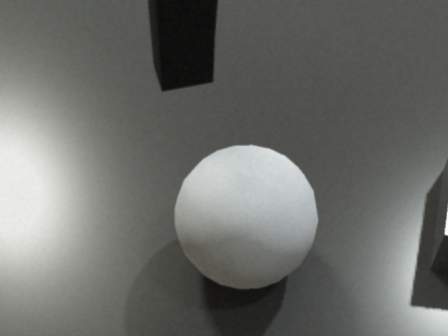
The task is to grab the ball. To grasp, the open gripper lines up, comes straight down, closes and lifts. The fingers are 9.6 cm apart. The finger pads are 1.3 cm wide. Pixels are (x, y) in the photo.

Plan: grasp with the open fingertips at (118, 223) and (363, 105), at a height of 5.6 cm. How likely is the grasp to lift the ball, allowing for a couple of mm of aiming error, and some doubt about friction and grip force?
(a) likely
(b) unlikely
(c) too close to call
b
